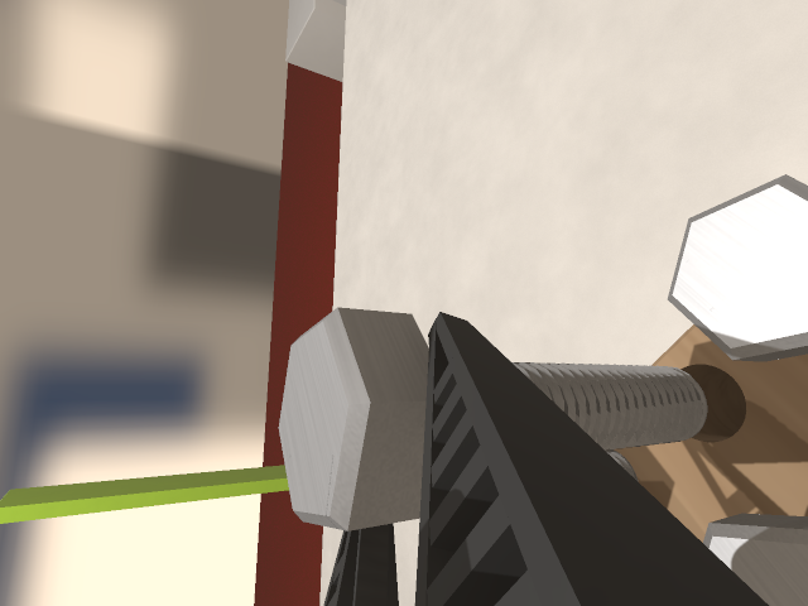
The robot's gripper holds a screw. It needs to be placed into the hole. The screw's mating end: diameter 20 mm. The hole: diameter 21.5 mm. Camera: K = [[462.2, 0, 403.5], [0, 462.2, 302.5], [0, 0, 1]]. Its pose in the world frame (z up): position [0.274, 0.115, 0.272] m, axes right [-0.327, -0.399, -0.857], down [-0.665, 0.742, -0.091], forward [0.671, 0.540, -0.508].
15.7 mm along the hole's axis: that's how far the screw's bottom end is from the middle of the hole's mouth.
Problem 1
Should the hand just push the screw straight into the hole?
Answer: Yes. It's lined up and straight, so slide it straight in.

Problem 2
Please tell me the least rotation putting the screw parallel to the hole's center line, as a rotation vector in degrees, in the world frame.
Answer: [0, 0, 0]

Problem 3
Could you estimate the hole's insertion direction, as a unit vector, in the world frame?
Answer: [0.00, 0.00, -1.00]
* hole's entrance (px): (702, 402)
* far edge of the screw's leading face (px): (637, 404)
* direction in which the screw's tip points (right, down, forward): [0.86, 0.09, 0.51]
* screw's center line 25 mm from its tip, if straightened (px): (610, 405)
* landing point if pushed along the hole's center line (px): (701, 402)
